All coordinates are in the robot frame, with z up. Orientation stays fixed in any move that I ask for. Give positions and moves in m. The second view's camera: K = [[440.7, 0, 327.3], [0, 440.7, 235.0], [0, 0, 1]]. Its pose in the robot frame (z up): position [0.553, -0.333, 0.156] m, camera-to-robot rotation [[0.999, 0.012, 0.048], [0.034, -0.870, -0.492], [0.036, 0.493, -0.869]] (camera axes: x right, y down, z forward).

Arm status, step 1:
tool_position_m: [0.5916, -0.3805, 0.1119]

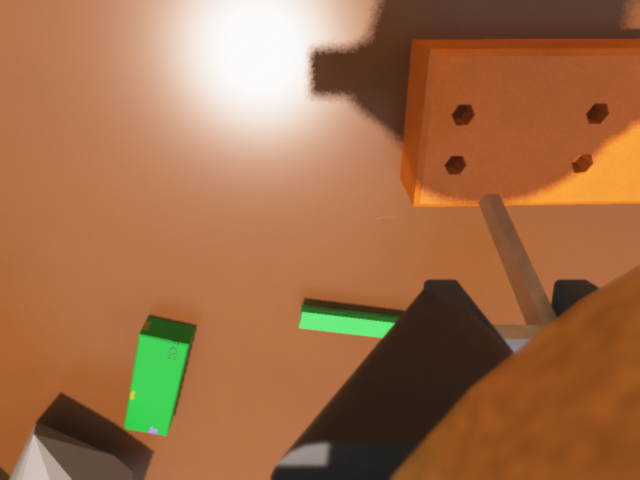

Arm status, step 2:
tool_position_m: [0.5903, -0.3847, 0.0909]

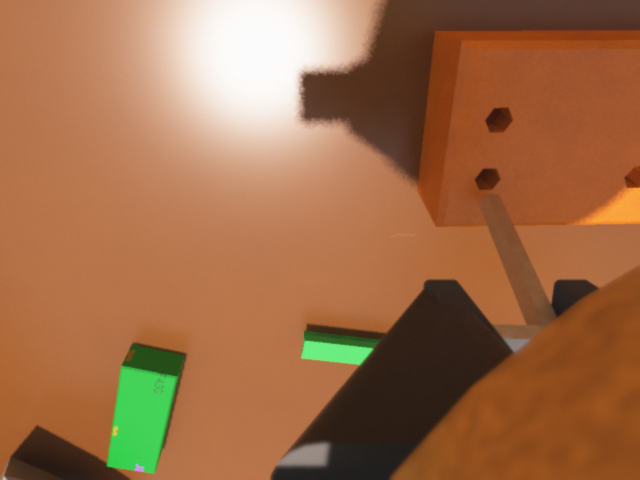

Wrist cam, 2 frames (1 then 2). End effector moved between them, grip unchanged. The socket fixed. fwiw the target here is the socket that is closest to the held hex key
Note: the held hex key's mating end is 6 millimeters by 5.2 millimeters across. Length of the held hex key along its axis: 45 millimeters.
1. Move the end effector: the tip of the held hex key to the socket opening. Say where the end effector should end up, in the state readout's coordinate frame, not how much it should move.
[0.5902, -0.3803, 0.0870]
